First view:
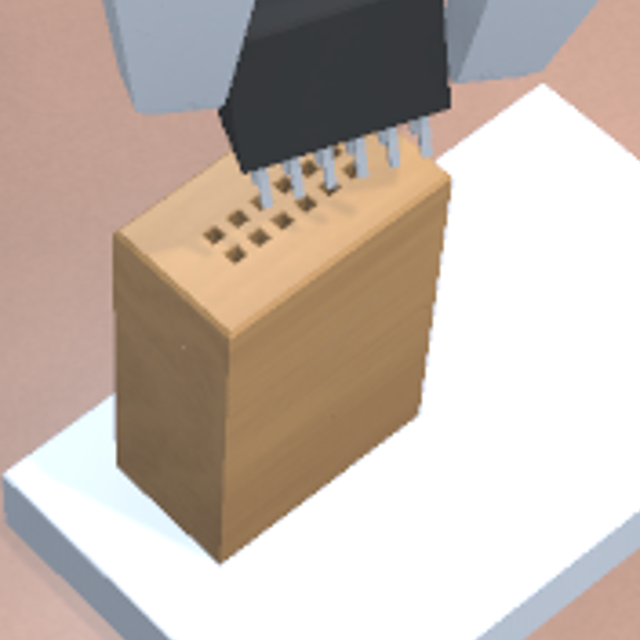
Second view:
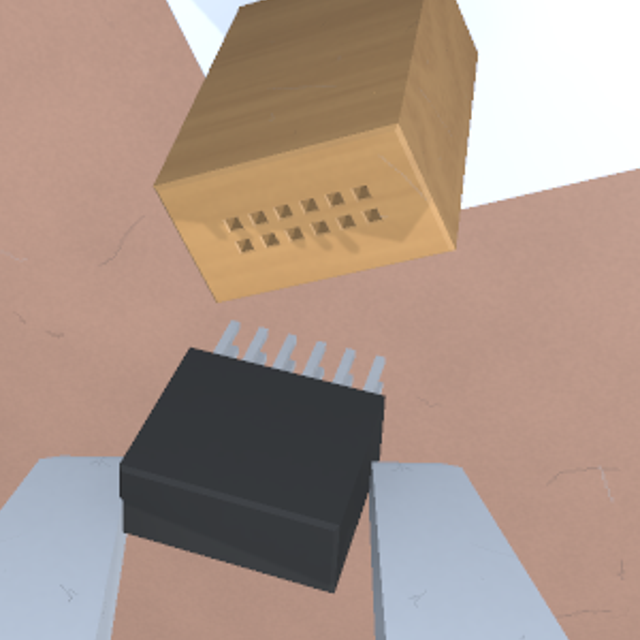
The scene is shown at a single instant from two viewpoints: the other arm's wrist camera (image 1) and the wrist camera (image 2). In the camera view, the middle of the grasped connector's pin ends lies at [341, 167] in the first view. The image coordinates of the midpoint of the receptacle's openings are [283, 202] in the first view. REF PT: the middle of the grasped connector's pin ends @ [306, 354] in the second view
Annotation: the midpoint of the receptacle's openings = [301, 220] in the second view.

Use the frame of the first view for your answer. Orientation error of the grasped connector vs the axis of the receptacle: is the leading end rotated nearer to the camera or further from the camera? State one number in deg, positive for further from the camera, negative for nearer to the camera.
-3
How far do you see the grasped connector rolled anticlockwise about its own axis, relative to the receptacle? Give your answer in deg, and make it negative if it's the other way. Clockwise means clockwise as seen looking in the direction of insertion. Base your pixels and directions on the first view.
-25
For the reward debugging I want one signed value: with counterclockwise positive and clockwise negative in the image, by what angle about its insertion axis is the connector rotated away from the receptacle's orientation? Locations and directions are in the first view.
-25°
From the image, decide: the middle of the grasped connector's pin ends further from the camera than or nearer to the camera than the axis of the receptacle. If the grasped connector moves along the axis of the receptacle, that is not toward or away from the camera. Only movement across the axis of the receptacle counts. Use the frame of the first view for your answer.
nearer
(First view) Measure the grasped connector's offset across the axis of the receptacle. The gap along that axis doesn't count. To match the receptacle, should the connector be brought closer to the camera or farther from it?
Farther
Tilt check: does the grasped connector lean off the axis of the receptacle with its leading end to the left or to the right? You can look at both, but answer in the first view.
right
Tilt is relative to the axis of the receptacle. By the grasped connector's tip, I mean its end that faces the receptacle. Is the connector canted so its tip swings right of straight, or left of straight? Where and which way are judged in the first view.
Right
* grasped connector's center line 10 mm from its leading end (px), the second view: [267, 438]
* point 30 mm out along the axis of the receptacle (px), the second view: [218, 504]
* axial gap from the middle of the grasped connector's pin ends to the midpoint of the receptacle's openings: 10.1 mm
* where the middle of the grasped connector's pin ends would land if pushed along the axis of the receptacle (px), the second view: [326, 273]
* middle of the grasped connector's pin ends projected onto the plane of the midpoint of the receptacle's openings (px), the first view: [334, 248]
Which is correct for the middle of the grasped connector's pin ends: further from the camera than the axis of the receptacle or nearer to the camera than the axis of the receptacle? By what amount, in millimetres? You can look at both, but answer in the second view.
5.0 mm further
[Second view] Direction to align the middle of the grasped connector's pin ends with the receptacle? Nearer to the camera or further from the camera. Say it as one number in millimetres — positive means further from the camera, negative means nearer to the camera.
-5.0
